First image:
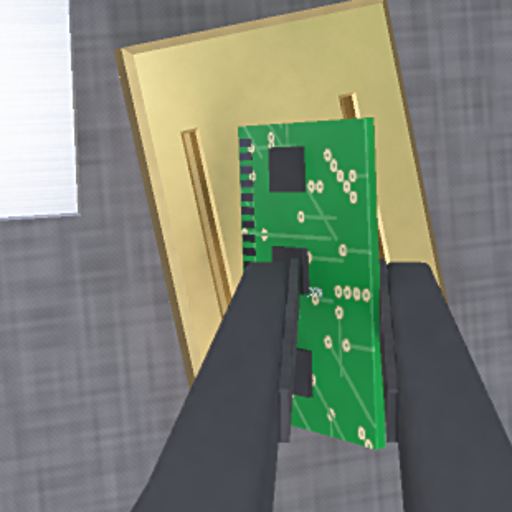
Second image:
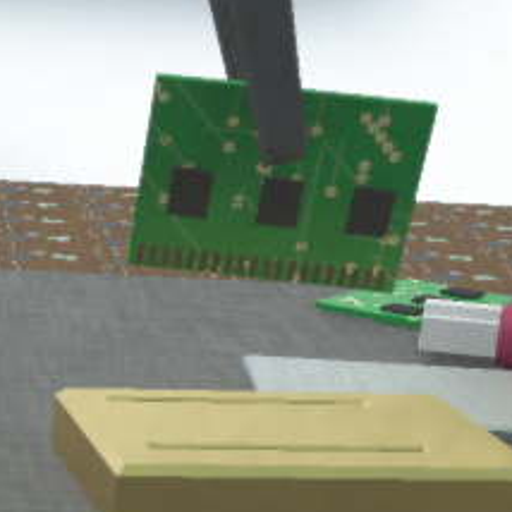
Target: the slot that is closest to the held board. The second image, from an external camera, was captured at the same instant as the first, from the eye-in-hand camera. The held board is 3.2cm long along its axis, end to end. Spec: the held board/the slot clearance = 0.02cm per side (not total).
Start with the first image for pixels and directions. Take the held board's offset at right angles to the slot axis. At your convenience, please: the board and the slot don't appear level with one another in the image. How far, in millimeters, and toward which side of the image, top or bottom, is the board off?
Toward the top, 1.1 mm
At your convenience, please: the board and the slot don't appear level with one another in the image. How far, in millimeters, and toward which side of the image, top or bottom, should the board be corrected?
Toward the bottom, 1.1 mm
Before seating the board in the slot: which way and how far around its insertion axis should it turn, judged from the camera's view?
counterclockwise 11.5°
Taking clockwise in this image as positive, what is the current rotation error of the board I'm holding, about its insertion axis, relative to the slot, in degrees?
+11.5°
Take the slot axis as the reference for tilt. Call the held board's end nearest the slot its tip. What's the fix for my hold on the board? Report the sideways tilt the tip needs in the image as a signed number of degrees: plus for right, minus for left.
17.1°
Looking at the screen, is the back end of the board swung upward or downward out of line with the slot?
upward
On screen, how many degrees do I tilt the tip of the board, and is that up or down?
3.1°, up
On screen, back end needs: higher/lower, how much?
Lower, 3.1°
